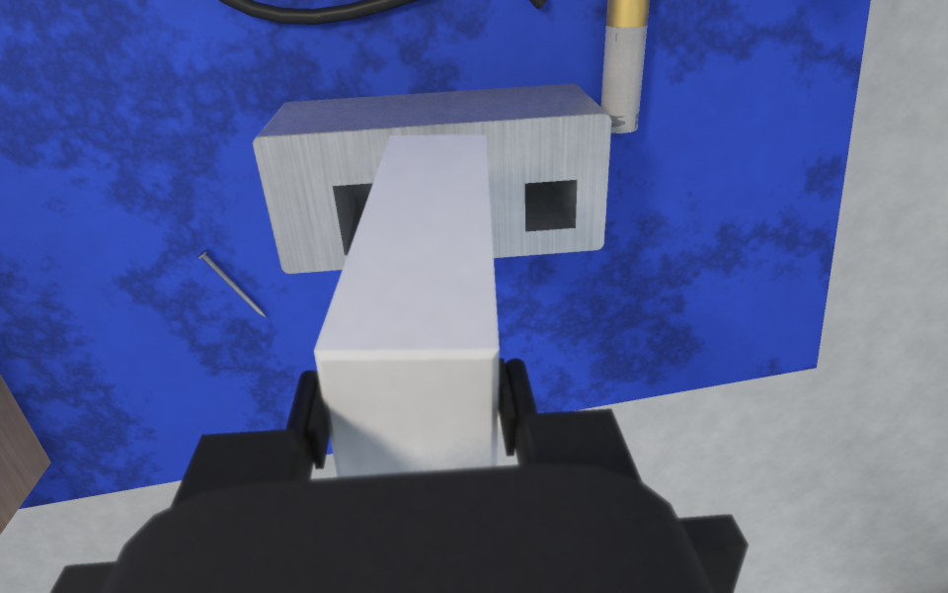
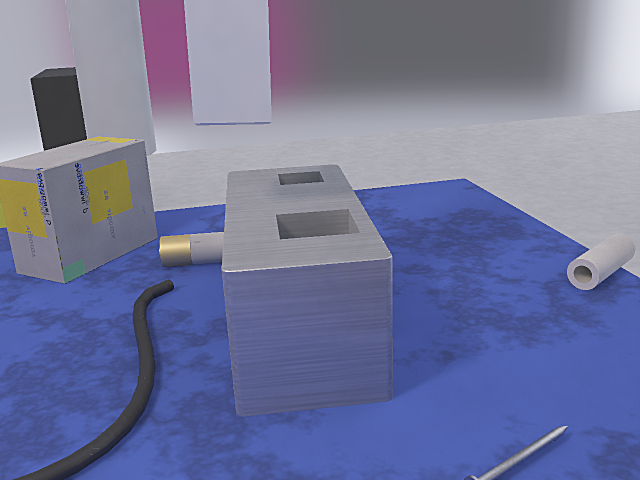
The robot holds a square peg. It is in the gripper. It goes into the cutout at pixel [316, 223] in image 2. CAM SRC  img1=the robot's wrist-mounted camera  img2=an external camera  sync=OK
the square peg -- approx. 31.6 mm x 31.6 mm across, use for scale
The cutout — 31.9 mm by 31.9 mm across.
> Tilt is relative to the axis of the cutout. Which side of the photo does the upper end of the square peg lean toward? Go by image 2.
The right.

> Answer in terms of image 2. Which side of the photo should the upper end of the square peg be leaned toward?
The left.

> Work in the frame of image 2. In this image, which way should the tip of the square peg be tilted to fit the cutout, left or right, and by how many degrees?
Right, 2 degrees

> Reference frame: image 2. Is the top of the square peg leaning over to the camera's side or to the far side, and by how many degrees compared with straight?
To the camera's side, 4 degrees.

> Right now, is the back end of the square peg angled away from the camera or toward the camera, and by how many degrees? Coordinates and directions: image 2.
Toward the camera, 4 degrees

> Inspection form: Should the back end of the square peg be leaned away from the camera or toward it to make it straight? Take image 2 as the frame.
The back end should be leaned 4° away from the camera.

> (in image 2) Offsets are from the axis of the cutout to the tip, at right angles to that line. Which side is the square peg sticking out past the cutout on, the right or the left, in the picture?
left

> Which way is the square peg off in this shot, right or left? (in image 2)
It's off to the left.

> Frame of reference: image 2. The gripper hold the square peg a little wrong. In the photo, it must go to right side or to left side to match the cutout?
Right side

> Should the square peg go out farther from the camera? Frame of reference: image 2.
No
